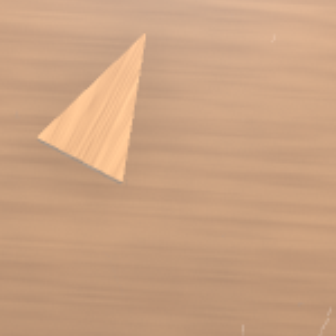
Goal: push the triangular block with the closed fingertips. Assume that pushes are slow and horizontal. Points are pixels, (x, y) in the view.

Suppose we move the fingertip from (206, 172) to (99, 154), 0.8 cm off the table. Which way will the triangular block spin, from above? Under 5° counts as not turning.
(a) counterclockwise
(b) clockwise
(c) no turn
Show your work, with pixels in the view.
In the view, it goes mostly left.
The center of mass is at (101, 118).
The push's line passes below the center of mass.
Pushing left, below the center of mass, turns it clockwise.
Answer: b
